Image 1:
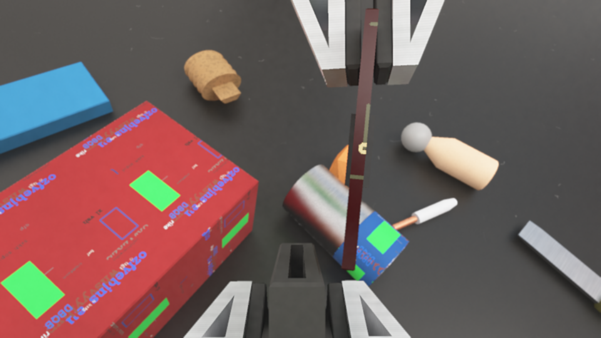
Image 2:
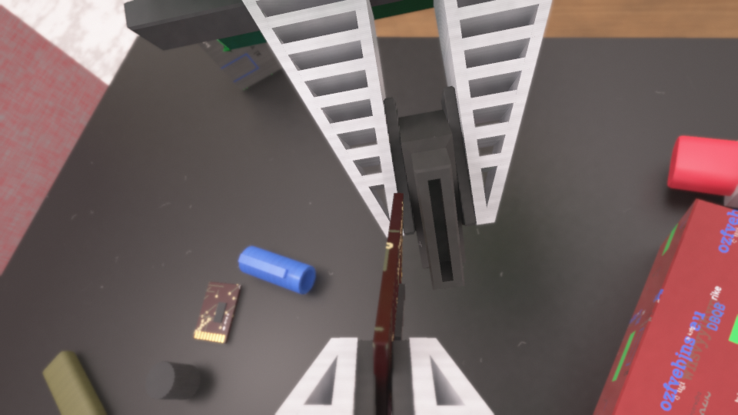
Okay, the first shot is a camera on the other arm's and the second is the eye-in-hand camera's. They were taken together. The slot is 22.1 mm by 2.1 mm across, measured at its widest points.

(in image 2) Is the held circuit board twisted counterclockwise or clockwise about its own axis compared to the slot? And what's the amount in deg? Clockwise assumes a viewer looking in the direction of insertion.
clockwise, 10°
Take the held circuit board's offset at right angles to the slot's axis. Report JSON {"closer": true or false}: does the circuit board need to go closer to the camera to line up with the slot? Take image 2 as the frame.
{"closer": true}
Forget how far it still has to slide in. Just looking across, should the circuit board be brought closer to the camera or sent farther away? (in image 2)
closer
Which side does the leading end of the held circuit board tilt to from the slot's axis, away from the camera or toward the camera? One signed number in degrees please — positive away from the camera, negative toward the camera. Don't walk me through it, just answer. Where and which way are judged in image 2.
0
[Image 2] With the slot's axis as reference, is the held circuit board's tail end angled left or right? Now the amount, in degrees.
left, 6°
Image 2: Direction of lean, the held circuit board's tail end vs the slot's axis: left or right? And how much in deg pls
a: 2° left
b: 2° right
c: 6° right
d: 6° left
d
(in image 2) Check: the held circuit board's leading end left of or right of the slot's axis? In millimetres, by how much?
left, 7.8 mm
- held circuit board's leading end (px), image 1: [350, 254]
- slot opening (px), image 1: [297, 258]
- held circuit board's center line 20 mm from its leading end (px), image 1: [362, 119]
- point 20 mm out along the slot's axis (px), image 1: [296, 121]
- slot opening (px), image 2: [441, 234]
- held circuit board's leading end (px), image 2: [398, 244]
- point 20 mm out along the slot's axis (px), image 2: [458, 316]
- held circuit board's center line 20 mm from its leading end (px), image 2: [389, 330]
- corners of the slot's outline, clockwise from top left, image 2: [427, 180], [440, 178], [453, 280], [442, 282]
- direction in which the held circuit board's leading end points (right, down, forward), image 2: [0.12, -0.53, 0.84]
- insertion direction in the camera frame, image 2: [0.02, -0.52, 0.85]
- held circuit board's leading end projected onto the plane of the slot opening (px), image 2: [397, 243]
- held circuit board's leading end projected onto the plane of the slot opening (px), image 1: [350, 256]
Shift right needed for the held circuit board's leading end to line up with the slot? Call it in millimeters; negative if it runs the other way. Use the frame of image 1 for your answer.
-7.8
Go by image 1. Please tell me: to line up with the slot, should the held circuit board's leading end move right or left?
left
